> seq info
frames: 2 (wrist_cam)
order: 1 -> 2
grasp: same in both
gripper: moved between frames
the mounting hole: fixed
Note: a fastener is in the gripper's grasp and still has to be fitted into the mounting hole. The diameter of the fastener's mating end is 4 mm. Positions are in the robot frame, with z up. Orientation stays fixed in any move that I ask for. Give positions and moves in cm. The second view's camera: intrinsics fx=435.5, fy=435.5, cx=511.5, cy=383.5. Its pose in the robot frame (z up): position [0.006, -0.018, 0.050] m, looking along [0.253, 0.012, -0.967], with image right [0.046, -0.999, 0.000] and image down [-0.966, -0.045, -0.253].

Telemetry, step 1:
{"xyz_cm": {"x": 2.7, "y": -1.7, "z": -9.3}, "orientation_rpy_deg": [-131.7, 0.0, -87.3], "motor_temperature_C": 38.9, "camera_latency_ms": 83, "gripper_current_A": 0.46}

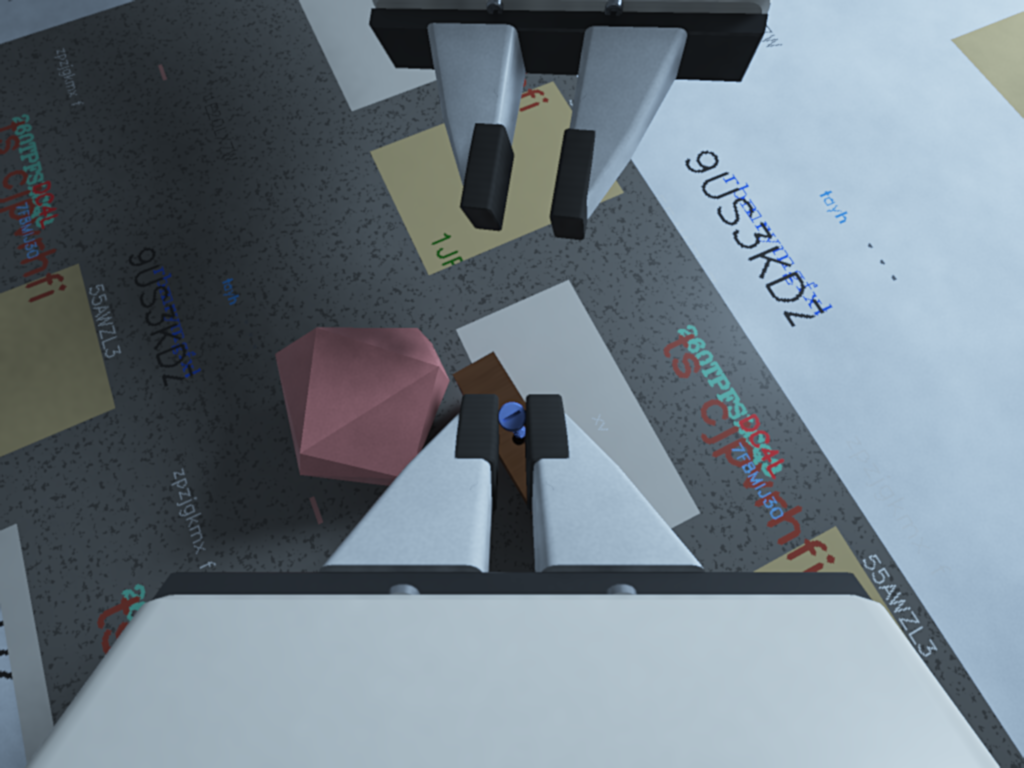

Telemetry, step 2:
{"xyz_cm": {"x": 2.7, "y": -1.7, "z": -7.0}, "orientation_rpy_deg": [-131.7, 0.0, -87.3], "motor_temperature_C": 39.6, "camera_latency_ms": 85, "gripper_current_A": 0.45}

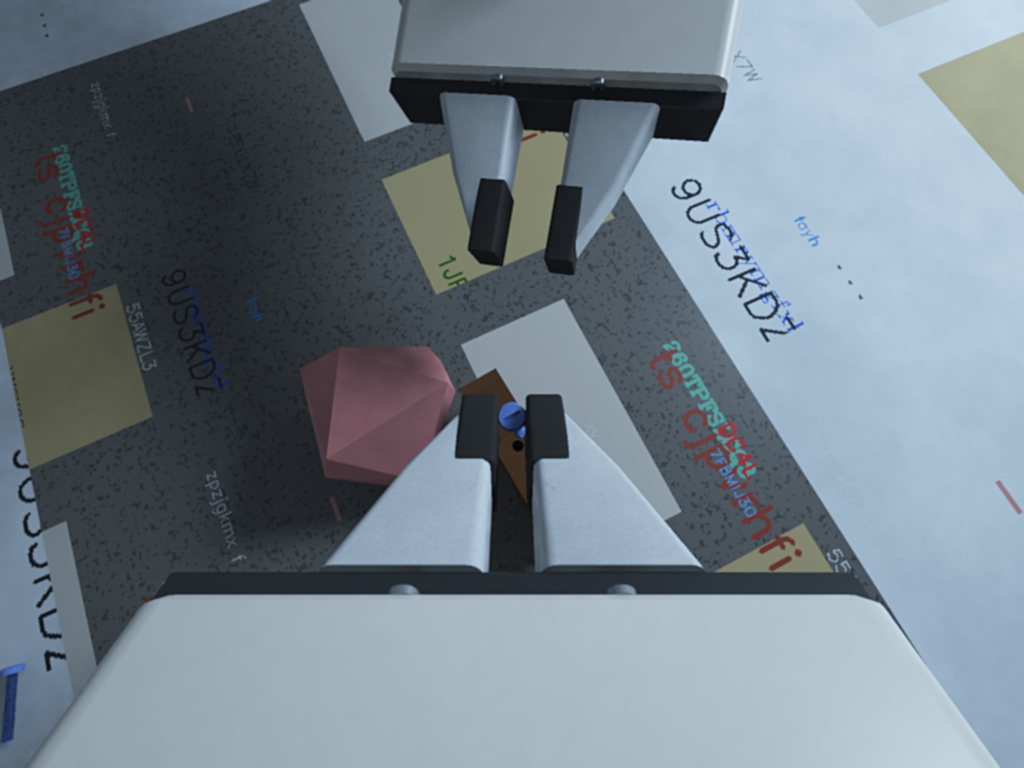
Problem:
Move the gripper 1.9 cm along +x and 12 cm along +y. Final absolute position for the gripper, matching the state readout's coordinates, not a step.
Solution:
{"x": 4.6, "y": 10.3, "z": -7.0}
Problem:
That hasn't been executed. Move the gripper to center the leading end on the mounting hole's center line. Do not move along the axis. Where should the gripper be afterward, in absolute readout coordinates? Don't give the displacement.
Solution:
{"x": 2.7, "y": -1.7, "z": -7.0}
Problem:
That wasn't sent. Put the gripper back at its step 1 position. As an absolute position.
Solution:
{"x": 2.7, "y": -1.7, "z": -9.3}
